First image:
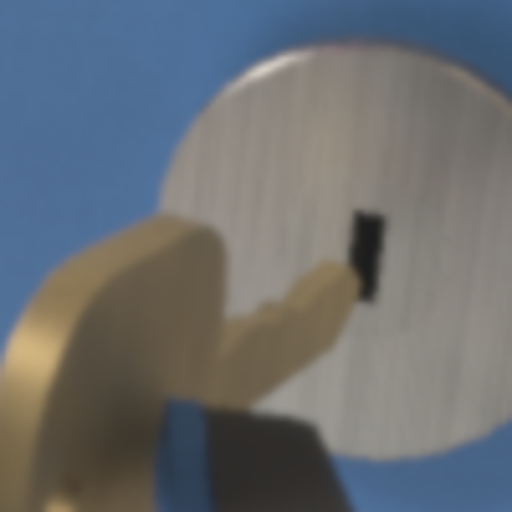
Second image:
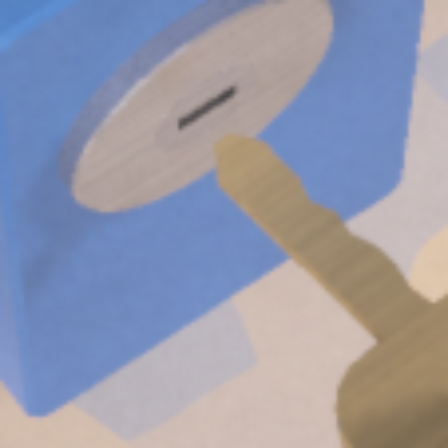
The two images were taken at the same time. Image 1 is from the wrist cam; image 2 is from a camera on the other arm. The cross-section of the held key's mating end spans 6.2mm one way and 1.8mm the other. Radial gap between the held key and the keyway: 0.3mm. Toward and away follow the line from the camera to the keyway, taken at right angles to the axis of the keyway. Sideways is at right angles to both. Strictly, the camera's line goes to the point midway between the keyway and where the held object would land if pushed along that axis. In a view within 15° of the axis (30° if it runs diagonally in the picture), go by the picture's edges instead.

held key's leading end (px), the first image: [345, 290]
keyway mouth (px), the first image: [364, 257]
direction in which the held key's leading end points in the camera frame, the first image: [0.43, -0.10, 0.90]
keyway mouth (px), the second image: [206, 107]
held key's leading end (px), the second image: [222, 143]
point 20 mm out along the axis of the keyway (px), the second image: [330, 262]
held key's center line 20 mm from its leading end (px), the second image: [357, 273]
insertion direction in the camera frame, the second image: [-0.56, -0.75, 0.35]
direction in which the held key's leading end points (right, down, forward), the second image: [-0.59, -0.63, 0.51]
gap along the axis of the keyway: 4.3 mm
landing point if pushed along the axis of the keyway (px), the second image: [196, 111]
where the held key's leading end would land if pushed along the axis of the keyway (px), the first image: [355, 270]

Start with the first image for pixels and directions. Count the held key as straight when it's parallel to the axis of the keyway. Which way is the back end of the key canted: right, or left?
It's canted left.

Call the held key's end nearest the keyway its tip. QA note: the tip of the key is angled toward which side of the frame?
Right

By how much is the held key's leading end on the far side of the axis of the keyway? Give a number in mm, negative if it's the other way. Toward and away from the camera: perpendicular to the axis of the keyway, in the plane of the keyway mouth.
1.3
